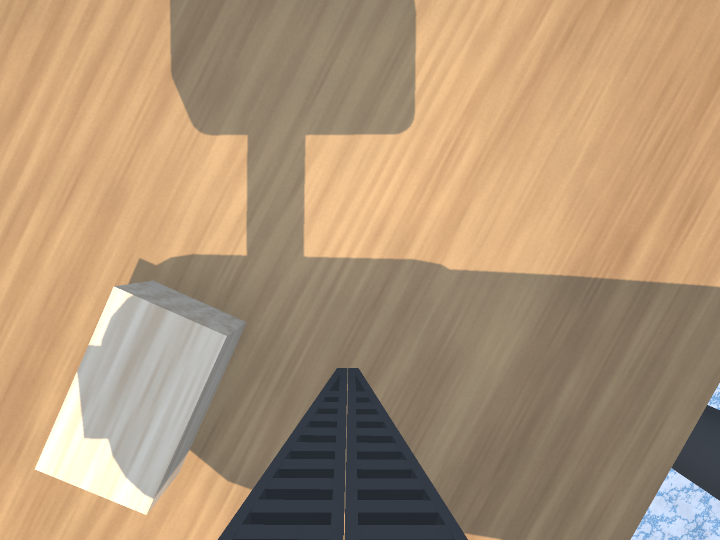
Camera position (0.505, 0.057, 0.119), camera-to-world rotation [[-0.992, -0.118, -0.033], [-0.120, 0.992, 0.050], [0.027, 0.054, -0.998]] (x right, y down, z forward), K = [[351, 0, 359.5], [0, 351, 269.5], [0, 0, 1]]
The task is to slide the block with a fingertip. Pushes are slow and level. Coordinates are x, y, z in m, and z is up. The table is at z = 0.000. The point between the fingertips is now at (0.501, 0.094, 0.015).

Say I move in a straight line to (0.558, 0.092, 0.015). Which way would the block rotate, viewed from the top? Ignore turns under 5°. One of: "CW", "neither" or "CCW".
CCW

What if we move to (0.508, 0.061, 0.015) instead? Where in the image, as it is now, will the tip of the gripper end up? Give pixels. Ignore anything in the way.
(340, 266)

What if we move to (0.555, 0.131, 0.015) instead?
(159, 474)
